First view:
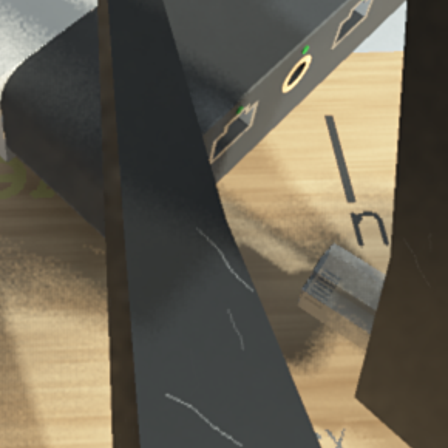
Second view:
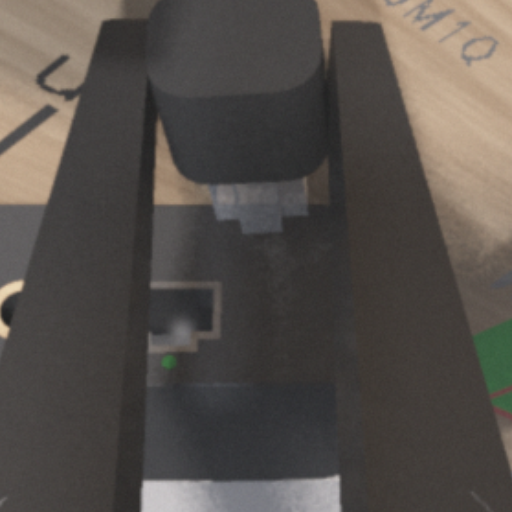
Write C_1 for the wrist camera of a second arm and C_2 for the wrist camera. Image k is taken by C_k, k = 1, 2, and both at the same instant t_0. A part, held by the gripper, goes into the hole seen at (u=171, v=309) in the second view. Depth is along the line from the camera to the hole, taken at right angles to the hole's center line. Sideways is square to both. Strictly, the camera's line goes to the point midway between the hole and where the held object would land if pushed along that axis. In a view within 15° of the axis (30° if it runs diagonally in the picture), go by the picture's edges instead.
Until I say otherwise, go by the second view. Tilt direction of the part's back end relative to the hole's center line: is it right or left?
Left
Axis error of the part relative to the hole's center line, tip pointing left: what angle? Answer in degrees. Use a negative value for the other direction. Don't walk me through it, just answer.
-6
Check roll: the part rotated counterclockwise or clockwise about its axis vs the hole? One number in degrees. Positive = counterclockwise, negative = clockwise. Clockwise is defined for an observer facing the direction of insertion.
0
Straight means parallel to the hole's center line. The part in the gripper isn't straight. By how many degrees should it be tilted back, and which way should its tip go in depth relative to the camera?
3°, tip toward the camera
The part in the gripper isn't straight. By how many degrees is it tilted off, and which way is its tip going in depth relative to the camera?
3°, tip away from the camera
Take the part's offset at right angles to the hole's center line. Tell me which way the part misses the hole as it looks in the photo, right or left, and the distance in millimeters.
Right, 13 millimeters
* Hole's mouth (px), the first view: x=233, y=133
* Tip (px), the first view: x=314, y=273
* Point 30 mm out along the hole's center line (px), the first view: x=355, y=227
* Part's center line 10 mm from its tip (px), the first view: x=364, y=305
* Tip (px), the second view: x=262, y=196
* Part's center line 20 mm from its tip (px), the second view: x=246, y=108
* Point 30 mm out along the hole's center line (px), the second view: x=160, y=196
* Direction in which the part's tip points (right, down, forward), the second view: [0.06, 0.50, 0.86]
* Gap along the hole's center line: 30 mm
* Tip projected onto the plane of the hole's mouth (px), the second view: x=259, y=308
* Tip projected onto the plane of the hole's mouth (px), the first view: x=191, y=172
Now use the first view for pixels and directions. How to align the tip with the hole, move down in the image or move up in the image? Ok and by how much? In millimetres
11 mm up
